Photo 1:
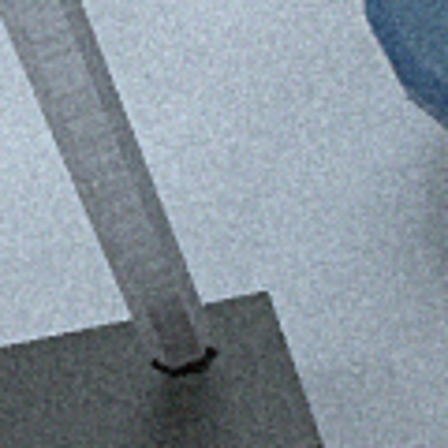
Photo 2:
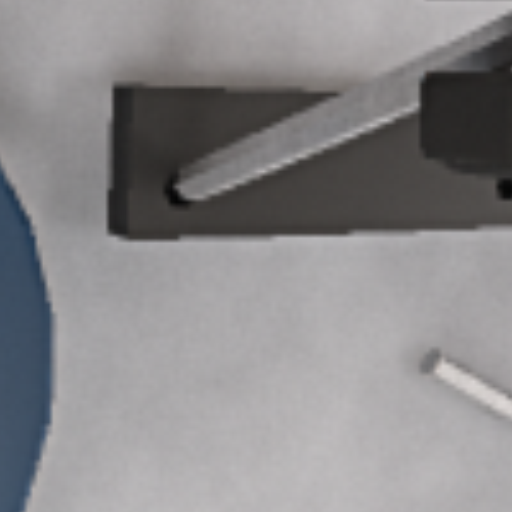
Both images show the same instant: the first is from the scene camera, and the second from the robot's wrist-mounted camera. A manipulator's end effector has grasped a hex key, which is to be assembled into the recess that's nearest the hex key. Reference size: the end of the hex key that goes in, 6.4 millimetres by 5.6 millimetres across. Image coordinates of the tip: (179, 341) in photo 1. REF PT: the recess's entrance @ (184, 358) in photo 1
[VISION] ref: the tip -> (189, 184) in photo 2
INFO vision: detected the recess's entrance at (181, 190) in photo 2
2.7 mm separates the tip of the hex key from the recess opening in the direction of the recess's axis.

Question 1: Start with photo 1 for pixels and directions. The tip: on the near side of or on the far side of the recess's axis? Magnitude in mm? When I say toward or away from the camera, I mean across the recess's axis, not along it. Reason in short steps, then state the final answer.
Photo 1: tip at (179, 341), recess at (184, 358)
Photo 2: tip at (189, 184), recess at (181, 190)
Let g be the gap along the axis, d the offset away from photo 1's camera, and s the offset to the right in photo 1
s ≈ -0.1 mm
In photo 1 it looks 1.5 mm out along the axis: 0.83 g + 0.56 d = 1.5
In photo 2 it looks -1.3 mm across the axis (down is positive): 0.99 d + 0.17 s = -1.3
Solving: g = 2.7 mm, d = -1.3 mm
Answer: 1.3 mm to the near side
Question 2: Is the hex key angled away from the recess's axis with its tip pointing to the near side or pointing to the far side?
Far side
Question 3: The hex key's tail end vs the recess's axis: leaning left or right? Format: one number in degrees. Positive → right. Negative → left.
-8
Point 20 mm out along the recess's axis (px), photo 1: (152, 175)
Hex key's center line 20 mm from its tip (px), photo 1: (126, 214)
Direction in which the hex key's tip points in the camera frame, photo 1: [0.23, 0.63, 0.74]
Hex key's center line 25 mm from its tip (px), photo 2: (278, 145)
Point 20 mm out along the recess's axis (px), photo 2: (234, 204)
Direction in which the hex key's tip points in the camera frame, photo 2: [-0.45, 0.30, 0.84]
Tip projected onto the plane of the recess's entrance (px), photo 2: (182, 183)
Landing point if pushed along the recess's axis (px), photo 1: (184, 366)
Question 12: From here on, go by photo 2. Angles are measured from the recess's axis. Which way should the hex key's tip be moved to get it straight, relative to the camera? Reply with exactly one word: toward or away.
away
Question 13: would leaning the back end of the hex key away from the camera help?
no
